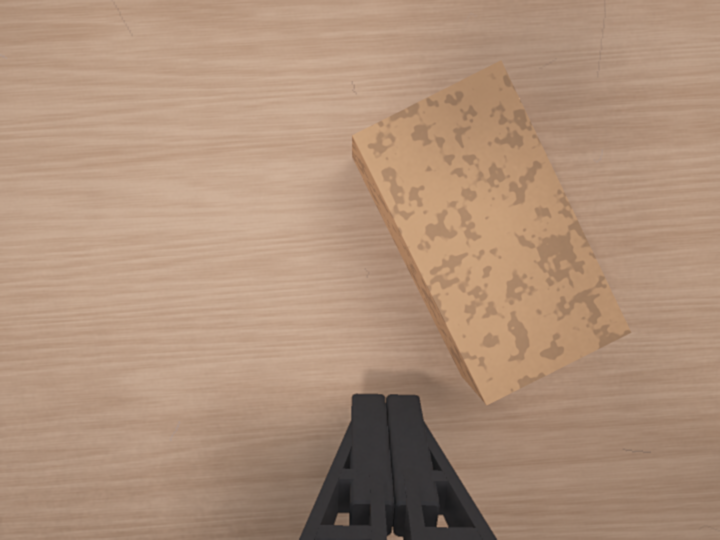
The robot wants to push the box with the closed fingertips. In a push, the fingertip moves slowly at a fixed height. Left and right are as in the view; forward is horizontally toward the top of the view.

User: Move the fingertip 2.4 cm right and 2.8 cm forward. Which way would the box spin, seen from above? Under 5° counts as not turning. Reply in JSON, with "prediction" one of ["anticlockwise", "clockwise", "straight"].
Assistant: {"prediction": "anticlockwise"}
